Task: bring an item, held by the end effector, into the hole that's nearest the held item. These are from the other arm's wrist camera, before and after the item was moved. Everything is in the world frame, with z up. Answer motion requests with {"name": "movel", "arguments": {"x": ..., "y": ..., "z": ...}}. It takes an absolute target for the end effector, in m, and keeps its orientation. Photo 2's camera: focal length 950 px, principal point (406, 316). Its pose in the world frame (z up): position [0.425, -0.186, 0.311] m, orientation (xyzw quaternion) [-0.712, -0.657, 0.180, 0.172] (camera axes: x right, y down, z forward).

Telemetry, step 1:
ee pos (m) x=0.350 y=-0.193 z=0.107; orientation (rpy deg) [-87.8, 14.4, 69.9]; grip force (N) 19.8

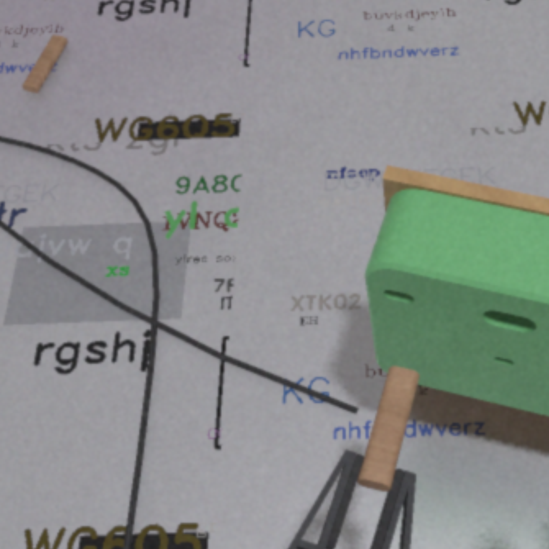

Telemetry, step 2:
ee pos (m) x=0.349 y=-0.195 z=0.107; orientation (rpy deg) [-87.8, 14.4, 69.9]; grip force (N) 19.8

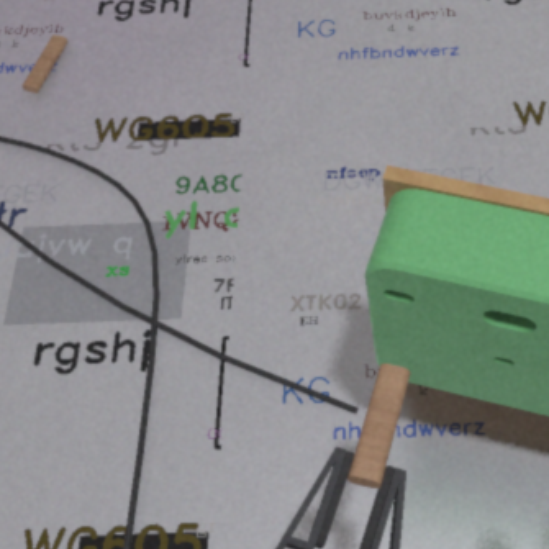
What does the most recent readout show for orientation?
[-87.8, 14.4, 69.9]

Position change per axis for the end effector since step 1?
x=-0.001 y=-0.002 z=0.000
